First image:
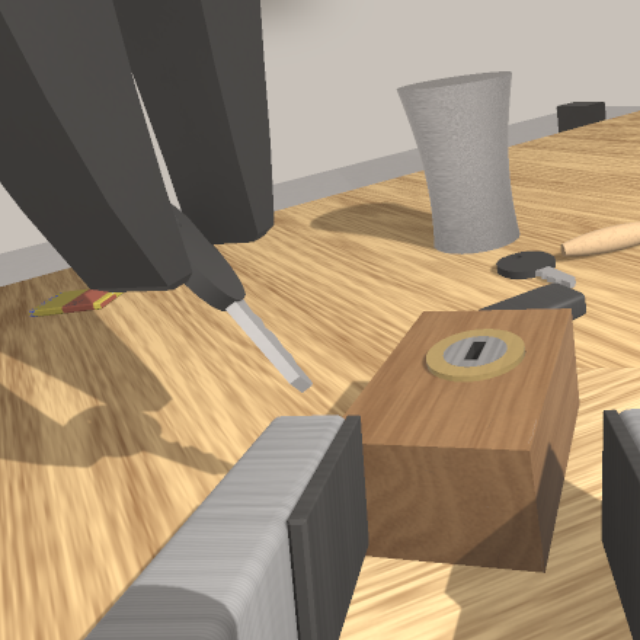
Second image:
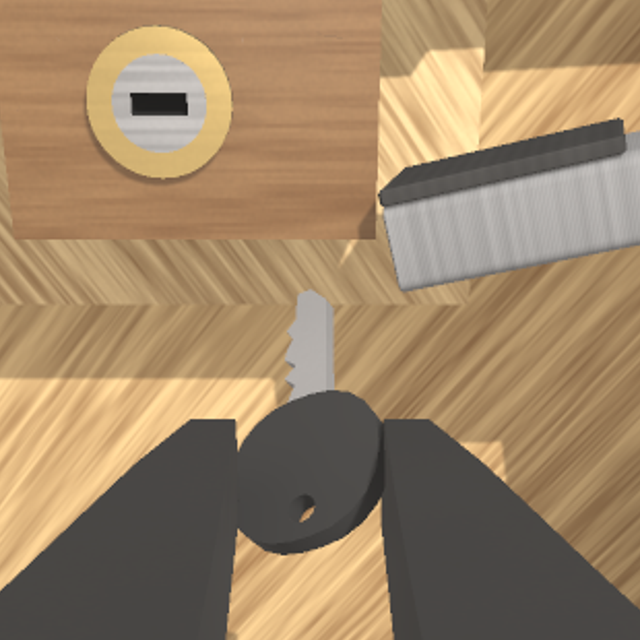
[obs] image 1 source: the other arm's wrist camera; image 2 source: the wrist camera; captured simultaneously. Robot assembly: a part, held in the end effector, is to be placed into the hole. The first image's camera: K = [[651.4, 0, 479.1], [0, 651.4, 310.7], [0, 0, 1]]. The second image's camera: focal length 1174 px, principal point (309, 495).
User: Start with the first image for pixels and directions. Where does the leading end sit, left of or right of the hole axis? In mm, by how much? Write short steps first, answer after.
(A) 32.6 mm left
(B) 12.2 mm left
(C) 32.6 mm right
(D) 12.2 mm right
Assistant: Leading end at (307, 387), hole at (475, 351)
Gap along the axis ≈ 3.4 mm
Pushed straight in, it lands at (311, 403)
Its miss has a component of 170.3 px left
Scale that way ≈ 5.22 px/mm
Offset = 170.3 / 5.22 = 32.6 mm
Final answer: A
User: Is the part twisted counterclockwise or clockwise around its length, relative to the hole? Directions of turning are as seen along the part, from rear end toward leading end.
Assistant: Counterclockwise
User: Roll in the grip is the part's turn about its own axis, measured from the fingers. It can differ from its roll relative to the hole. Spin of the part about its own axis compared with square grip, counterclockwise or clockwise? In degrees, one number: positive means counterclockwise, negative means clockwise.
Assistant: 30
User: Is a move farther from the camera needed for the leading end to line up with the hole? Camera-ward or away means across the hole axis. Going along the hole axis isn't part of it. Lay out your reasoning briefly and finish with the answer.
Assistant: Leading end at (307, 387), hole at (475, 351)
Gap along the axis ≈ 3.4 mm
Pushed straight in, it lands at (311, 403)
Its miss has a component of 15.7 px closer to the camera
Scale that way ≈ 2.41 px/mm
Offset = 15.7 / 2.41 = 6.5 mm
Final answer: Yes
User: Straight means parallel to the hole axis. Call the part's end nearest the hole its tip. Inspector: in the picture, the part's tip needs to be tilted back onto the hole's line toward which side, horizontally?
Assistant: Left
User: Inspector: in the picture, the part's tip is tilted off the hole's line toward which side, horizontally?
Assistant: Right
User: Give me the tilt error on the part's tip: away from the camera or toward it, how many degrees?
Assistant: Toward the camera, 15°
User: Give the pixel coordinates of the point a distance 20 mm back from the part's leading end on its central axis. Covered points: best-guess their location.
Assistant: (234, 302)
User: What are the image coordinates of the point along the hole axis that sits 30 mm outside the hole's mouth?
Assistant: (452, 206)
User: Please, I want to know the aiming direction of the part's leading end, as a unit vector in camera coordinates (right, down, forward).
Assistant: [0.59, 0.78, 0.20]
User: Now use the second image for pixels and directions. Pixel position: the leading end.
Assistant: (308, 296)
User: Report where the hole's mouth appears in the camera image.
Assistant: (159, 104)
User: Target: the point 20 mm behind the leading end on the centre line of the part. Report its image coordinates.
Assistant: (307, 405)
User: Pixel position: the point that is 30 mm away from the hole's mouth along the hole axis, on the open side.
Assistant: (129, 144)
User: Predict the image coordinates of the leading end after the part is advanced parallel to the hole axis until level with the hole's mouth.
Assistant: (308, 289)
